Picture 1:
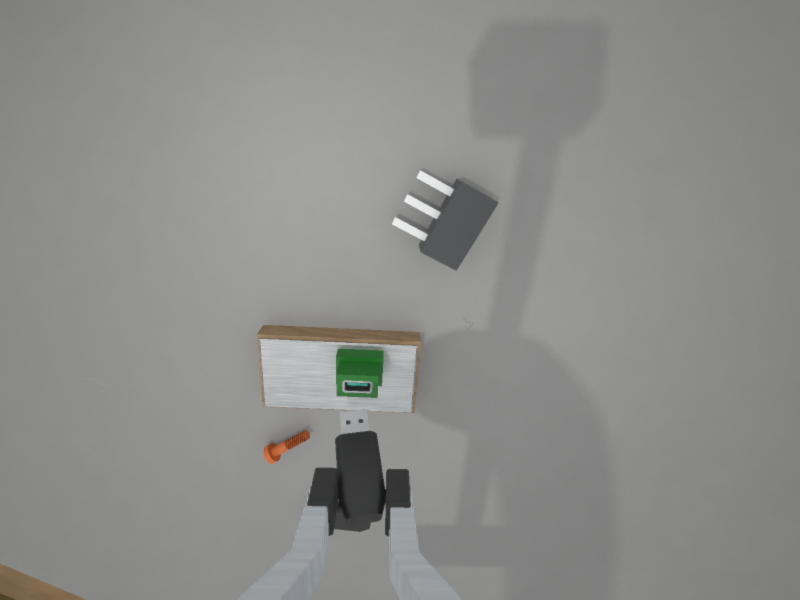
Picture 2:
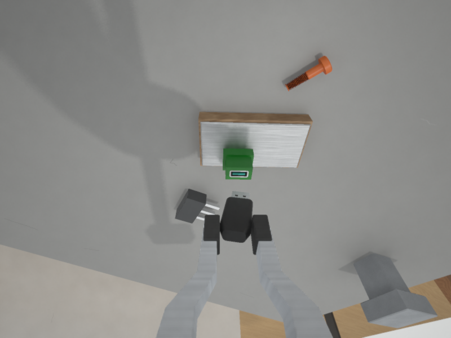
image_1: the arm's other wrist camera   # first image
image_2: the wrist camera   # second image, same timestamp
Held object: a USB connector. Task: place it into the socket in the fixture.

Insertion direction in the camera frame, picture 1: [0.00, -0.37, 0.93]
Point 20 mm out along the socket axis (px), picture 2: [240, 193]
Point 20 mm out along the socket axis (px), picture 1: [353, 414]
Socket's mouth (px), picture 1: [357, 386]
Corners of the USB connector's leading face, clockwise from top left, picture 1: [339, 411], [367, 408], [367, 414], [339, 417]
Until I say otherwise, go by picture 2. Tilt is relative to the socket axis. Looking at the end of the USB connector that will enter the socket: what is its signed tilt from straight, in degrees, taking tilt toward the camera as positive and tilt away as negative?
-19°
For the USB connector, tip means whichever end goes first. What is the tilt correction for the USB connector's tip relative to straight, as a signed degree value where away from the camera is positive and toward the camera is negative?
-19°
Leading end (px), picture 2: [240, 194]
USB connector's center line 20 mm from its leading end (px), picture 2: [238, 211]
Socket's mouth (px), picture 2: [238, 173]
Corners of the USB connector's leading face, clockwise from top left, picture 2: [232, 190], [249, 192], [249, 198], [232, 196]
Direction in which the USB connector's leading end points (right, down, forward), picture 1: [-0.16, -0.62, 0.76]
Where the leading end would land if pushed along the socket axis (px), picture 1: [357, 385]
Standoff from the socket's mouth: 20 mm
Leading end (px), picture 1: [353, 413]
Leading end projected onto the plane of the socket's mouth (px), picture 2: [239, 174]
